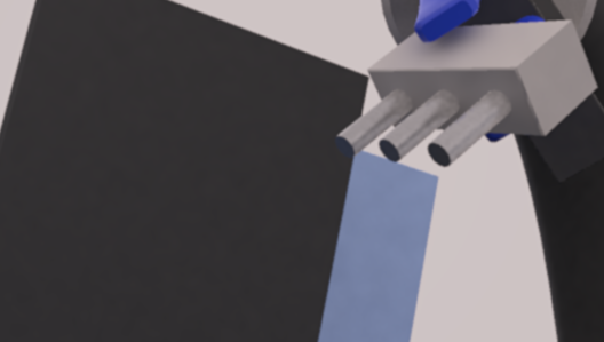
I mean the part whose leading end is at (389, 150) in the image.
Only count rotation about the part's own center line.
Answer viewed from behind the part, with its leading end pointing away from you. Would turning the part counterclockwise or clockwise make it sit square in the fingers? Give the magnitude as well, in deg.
16 deg clockwise
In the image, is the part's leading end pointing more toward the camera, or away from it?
toward
